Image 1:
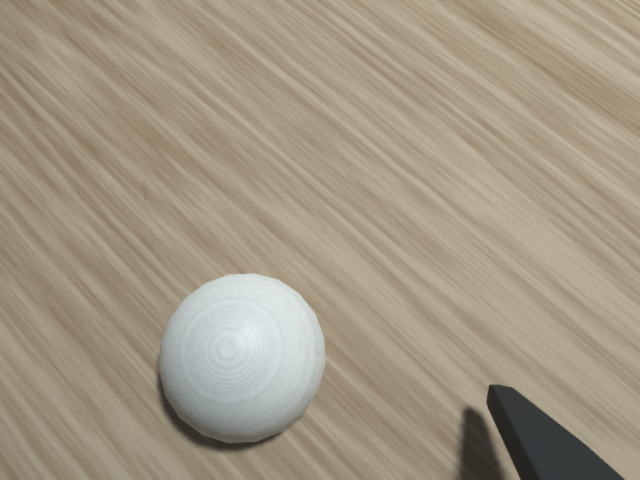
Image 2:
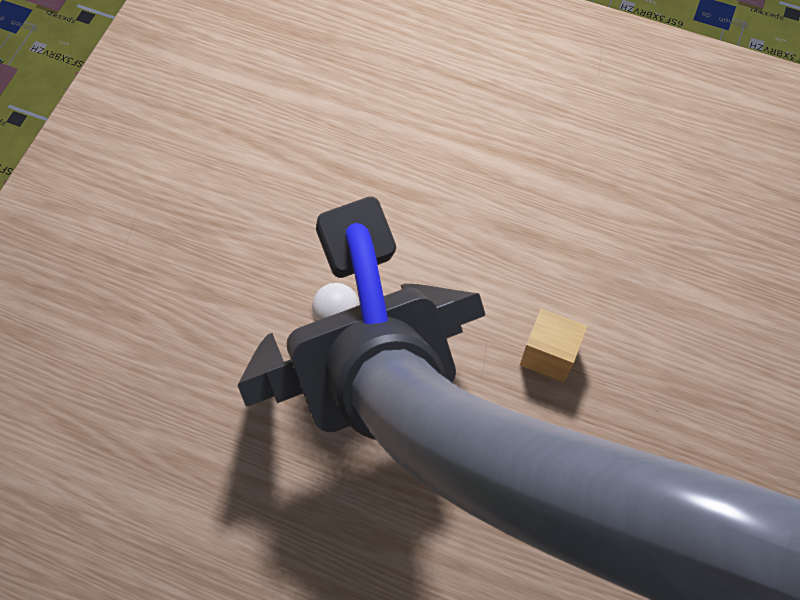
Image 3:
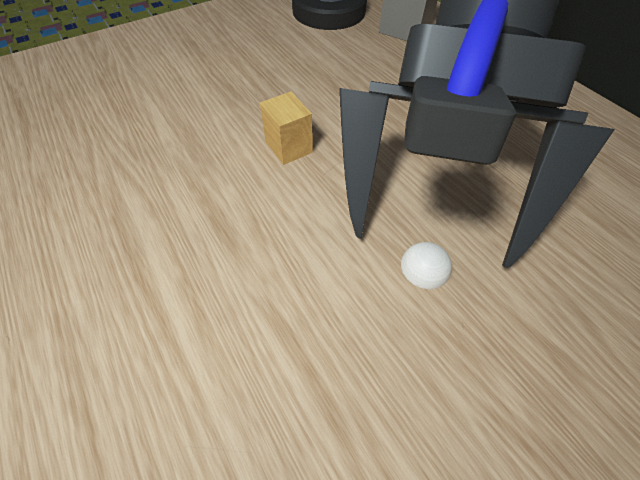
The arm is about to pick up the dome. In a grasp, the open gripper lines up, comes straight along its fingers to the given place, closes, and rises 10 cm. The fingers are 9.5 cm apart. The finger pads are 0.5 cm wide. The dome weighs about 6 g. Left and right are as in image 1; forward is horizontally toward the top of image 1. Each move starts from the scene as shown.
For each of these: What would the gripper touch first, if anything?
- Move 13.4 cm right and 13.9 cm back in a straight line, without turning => The block
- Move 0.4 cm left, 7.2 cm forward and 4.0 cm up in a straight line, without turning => Nothing
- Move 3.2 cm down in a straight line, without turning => The table
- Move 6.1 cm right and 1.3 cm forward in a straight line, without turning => The dome
